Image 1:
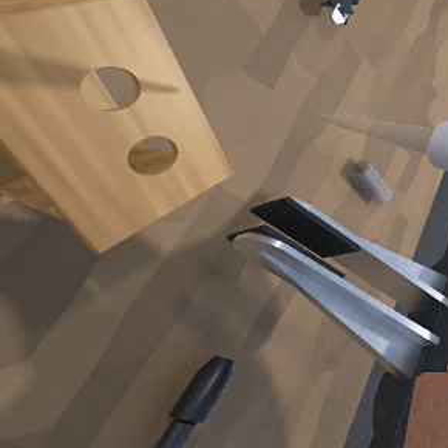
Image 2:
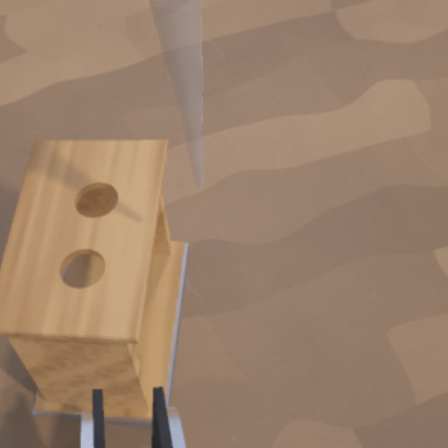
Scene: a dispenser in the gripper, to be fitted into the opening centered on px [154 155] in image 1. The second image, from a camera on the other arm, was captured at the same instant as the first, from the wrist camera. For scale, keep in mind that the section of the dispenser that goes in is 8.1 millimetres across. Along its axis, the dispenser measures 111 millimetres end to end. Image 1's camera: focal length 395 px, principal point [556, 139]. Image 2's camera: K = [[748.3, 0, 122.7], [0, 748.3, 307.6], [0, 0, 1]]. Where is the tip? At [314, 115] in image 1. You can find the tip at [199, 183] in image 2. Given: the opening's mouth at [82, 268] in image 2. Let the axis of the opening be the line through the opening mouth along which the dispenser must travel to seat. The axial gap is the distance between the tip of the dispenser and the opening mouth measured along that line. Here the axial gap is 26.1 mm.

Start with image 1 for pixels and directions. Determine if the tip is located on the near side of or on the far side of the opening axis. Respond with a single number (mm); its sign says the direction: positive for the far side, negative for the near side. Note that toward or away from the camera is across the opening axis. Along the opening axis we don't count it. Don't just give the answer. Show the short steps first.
Image 1: tip at [314, 115], opening at [154, 155]
Image 2: tip at [199, 183], opening at [82, 268]
Let g be the gap along the axis, d the offset away from image 1's camera, and s the offset downward in image 1
s ≈ -23.2 mm
In image 1 it looks 25.6 mm out along the axis: 0.55 g + 0.83 d + 0.12 s = 25.6
In image 2 it looks 7.4 mm out along the axis: 0.59 g - 0.78 d - 0.23 s = 7.4
Solving: g = 26.0 mm, d = 17.0 mm
So: 17.0
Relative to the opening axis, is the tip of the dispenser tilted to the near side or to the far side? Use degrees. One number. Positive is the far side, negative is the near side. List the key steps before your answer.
If it were straight, the dispenser would be seen about 45° from end-on
It's seen about 43° from end-on
Its back end leans 45 - 43 = 2° to the near side, so its tip points to the far side
So: 2
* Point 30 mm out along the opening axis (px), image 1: [239, 183]
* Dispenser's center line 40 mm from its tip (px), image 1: [426, 141]
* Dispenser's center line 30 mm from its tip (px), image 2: [182, 56]
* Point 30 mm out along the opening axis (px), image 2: [50, 183]
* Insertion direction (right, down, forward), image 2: [0.16, 0.50, 0.85]
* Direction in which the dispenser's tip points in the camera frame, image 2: [0.17, 0.54, 0.82]
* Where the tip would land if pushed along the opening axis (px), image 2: [208, 259]
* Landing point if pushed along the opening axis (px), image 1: [249, 98]
